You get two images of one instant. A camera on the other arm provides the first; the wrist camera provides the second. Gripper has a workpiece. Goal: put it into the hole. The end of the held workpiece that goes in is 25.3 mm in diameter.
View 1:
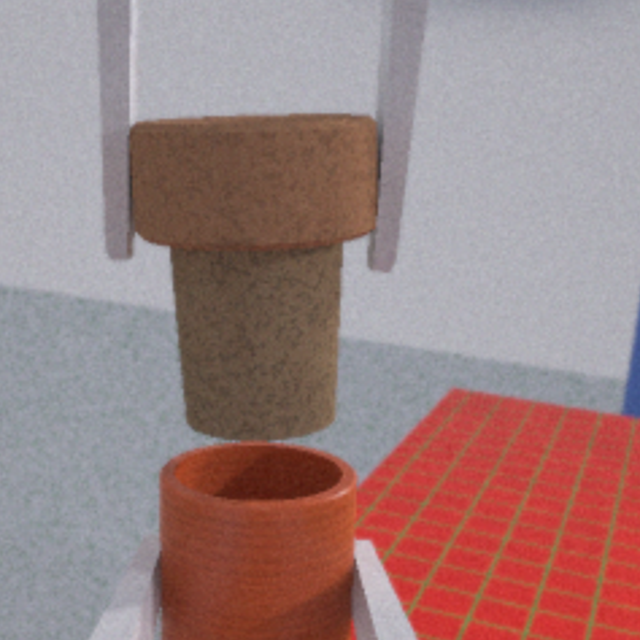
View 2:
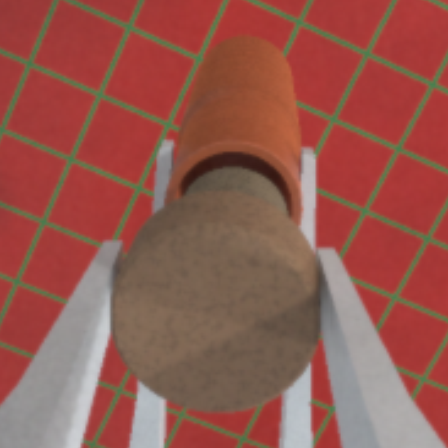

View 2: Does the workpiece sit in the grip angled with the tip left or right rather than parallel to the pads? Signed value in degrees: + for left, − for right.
-4
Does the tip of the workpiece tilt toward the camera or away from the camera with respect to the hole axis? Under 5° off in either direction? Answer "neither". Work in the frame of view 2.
neither
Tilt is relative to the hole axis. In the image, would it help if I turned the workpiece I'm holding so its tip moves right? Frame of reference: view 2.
No
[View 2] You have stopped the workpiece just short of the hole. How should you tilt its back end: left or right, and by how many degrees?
Right, 2°
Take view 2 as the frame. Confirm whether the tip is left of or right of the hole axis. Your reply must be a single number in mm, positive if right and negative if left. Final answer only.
0
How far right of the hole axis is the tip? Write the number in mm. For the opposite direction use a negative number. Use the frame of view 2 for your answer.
0
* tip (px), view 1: (260, 416)
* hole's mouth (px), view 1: (258, 471)
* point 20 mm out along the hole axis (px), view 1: (260, 345)
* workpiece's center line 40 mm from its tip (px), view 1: (253, 152)
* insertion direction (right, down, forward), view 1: [-0.01, 0.97, 0.23]
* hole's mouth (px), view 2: (233, 208)
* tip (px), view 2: (233, 219)
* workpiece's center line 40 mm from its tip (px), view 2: (216, 309)
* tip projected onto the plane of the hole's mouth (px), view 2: (234, 205)
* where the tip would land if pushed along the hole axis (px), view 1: (259, 469)
